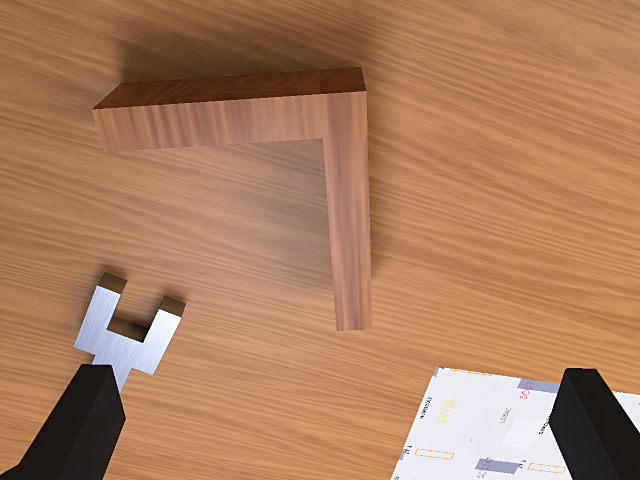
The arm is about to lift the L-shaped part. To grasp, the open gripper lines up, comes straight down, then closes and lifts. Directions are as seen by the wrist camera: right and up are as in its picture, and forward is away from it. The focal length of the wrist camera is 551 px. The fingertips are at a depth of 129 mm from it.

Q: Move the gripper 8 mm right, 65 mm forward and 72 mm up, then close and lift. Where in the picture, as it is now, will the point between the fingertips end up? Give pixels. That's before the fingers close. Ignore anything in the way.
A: (354, 139)

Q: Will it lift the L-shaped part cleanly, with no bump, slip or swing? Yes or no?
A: No

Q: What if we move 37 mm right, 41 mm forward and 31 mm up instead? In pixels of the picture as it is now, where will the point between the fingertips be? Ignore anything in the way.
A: (452, 256)

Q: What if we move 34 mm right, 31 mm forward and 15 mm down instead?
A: (452, 415)
